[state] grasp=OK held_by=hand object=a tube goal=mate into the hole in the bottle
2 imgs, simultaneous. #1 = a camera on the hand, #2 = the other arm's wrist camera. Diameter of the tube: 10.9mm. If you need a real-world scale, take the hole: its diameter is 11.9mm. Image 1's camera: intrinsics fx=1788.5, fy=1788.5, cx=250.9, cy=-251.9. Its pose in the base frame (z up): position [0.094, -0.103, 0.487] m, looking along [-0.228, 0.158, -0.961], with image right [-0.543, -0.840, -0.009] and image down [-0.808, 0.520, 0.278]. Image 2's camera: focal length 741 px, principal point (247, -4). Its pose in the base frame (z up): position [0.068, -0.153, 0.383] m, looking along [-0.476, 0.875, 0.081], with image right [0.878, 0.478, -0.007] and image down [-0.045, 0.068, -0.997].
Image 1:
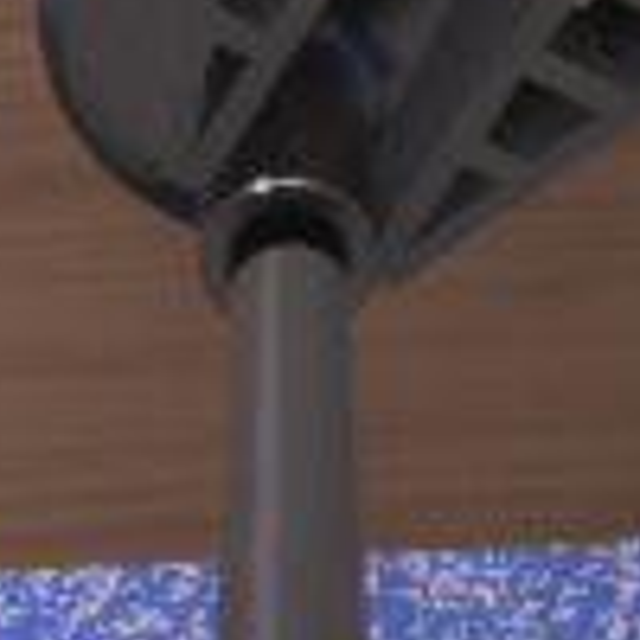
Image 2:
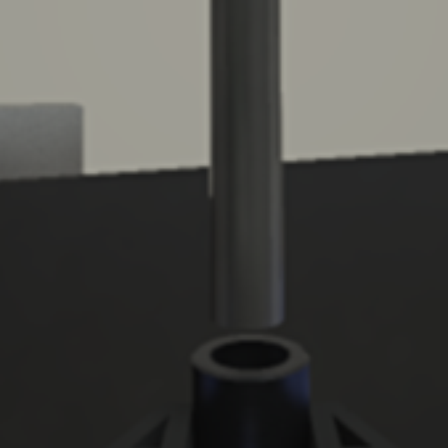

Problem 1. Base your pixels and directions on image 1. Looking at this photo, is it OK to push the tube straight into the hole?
Yes. It's lined up and straight, so guide it straight in.
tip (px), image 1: (291, 298)
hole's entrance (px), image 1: (288, 261)
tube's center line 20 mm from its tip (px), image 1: (291, 445)
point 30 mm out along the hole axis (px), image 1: (288, 482)
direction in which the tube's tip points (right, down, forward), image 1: [0.02, -0.30, 0.95]
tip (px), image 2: (247, 317)
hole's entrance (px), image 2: (250, 354)
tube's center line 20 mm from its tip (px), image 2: (246, 179)
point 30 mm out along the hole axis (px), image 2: (248, 147)
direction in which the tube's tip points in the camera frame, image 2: [0.01, 0.99, -0.10]
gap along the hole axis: 5.2 mm
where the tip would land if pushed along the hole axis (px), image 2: (247, 353)
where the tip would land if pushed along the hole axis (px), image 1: (291, 265)
